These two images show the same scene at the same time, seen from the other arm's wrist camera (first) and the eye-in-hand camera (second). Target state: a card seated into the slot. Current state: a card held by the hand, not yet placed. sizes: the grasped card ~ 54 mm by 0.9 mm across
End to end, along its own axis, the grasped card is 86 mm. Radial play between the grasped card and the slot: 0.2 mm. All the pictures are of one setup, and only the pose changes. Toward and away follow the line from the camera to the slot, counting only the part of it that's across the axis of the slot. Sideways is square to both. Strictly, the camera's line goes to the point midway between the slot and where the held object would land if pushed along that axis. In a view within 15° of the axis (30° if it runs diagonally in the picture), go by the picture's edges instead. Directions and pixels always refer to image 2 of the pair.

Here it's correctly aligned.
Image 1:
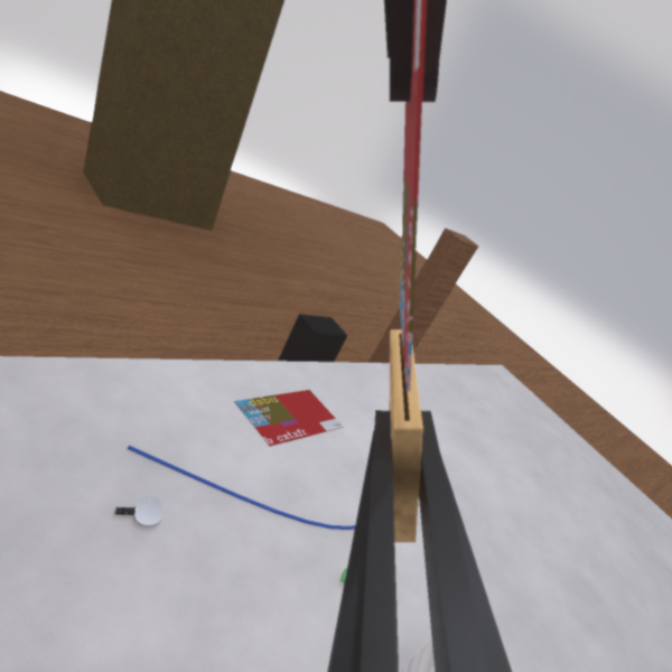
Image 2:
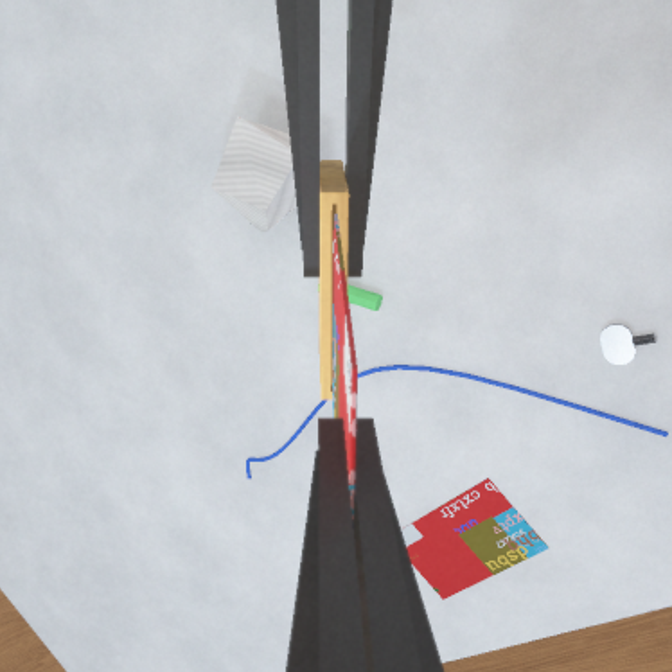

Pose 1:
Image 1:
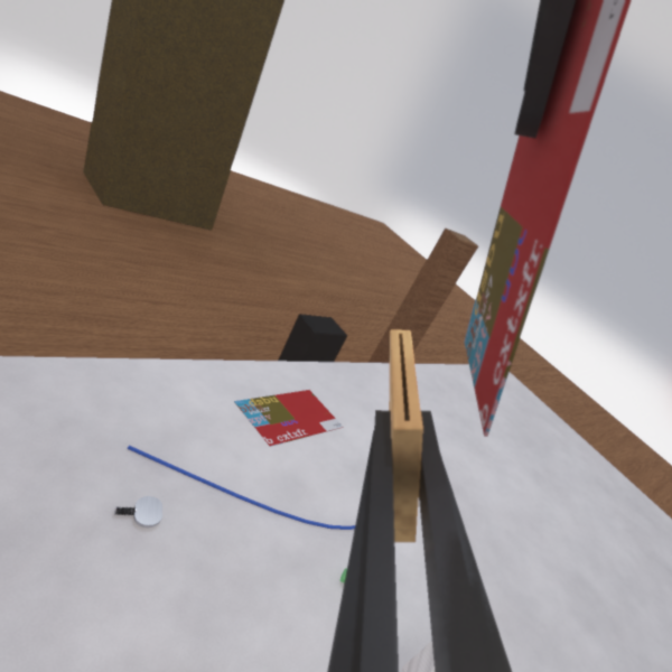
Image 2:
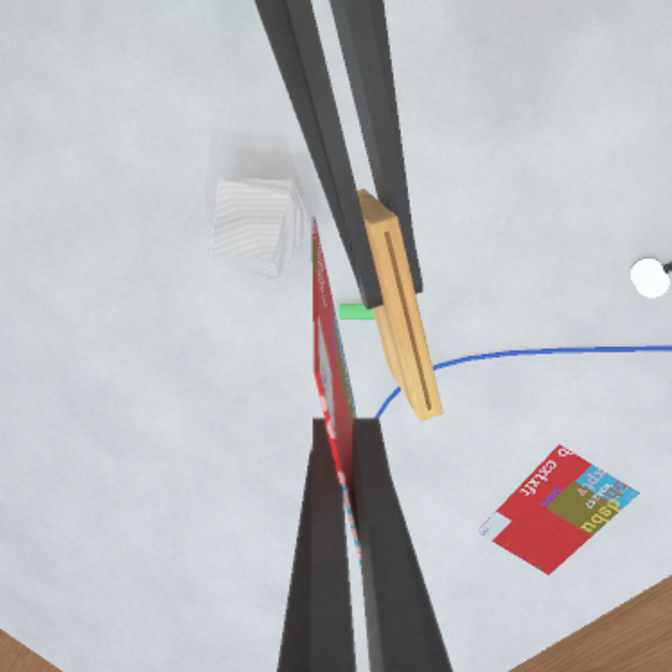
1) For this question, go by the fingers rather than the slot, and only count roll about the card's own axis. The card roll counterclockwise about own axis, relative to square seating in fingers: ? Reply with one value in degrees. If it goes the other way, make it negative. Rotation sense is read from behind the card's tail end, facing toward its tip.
11.6
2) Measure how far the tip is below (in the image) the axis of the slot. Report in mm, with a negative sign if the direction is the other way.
-5.0
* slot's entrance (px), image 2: (409, 326)

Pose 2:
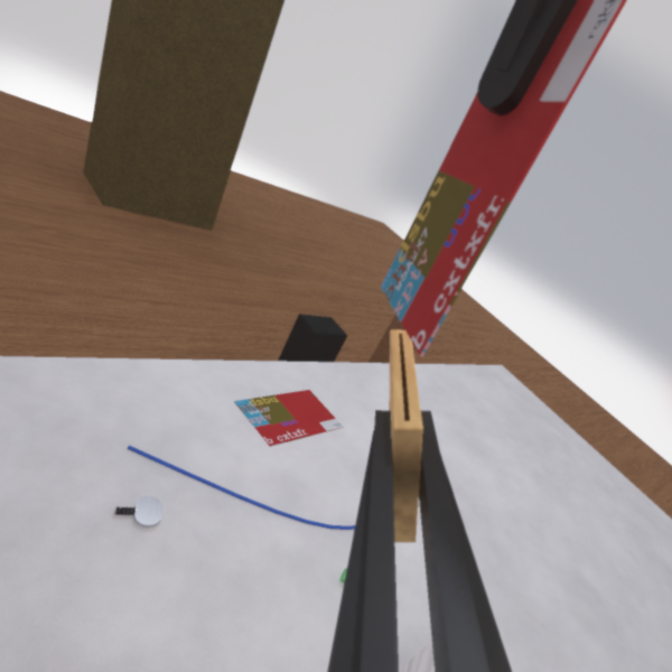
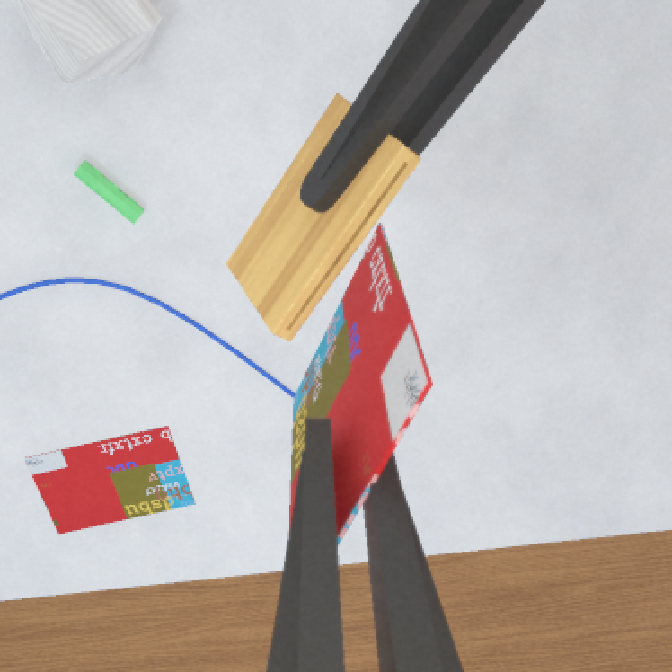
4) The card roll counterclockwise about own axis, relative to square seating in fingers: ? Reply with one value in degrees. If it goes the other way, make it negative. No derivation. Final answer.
-24.3
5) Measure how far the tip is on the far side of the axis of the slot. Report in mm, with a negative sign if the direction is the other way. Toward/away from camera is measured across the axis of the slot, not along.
5.5
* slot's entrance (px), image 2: (344, 250)

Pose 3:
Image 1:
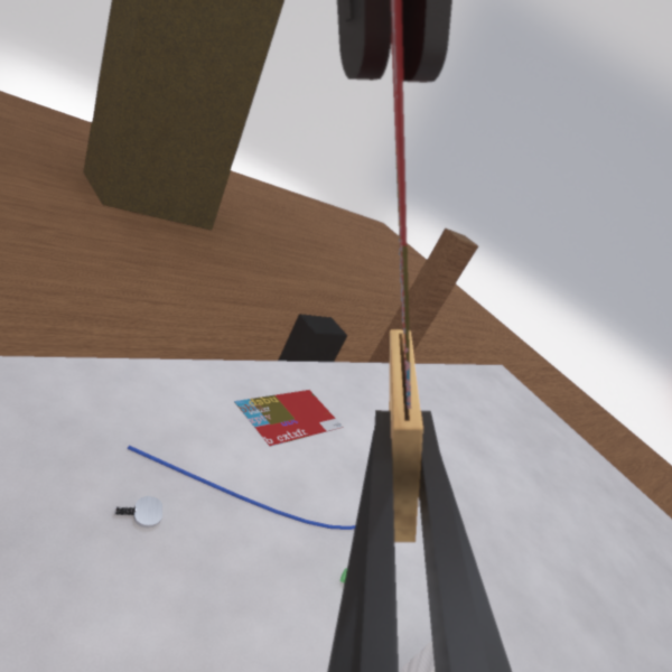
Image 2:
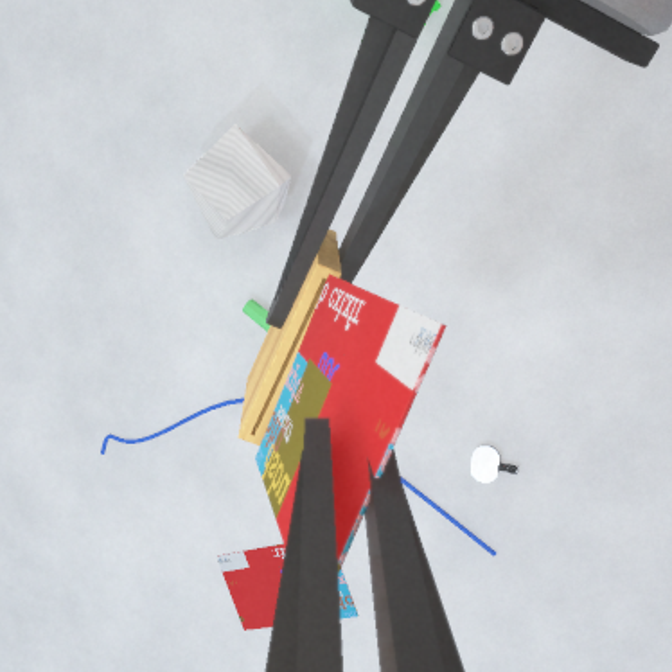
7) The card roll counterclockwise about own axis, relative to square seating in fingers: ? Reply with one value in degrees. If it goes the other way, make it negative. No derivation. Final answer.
-22.8
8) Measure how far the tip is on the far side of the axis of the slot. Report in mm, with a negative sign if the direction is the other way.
-4.4
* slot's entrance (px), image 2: (286, 361)

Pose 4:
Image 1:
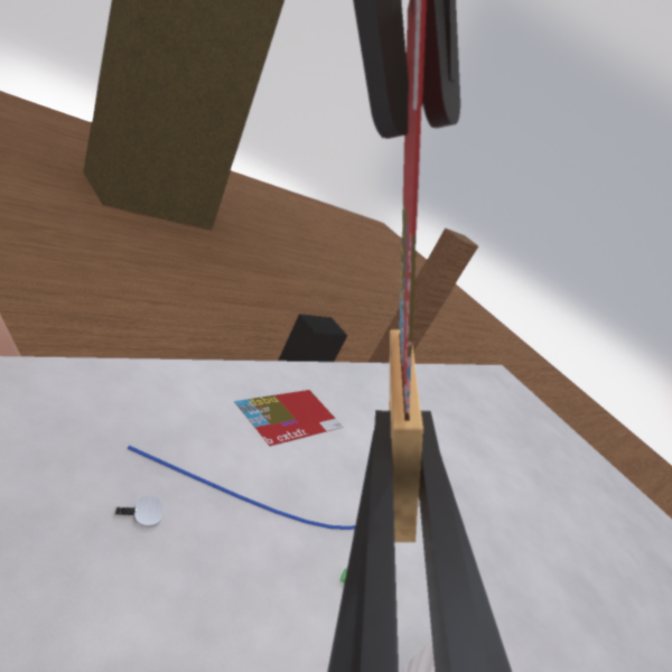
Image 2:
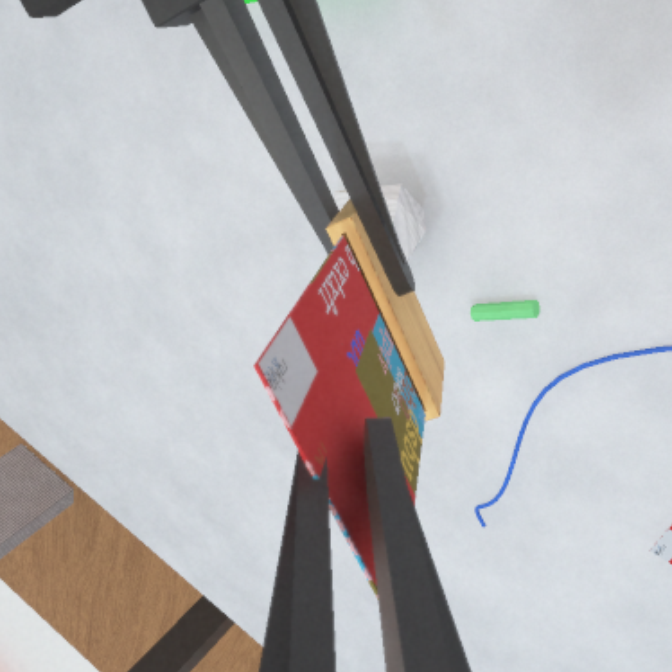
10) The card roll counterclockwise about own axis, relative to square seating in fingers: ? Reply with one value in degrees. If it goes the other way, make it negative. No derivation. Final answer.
25.6
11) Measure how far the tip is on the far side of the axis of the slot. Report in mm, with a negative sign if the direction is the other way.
0.1
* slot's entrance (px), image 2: (385, 326)
